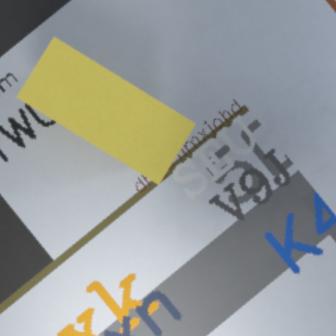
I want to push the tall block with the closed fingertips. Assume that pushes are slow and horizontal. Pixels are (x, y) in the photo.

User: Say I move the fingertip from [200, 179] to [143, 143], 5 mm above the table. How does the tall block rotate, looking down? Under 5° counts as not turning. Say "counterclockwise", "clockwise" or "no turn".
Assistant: no turn
